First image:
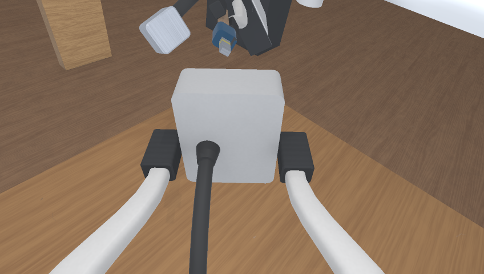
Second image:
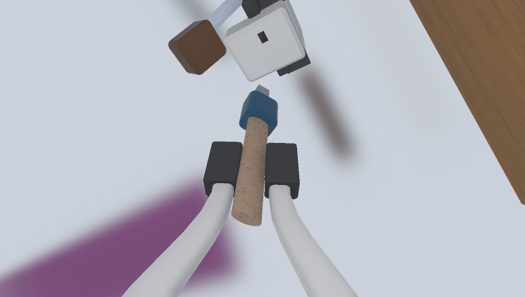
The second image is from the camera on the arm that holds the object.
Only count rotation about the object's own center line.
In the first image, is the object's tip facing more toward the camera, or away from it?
Toward

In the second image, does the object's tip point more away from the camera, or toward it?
Away

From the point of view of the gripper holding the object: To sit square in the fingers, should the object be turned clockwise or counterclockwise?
Counterclockwise
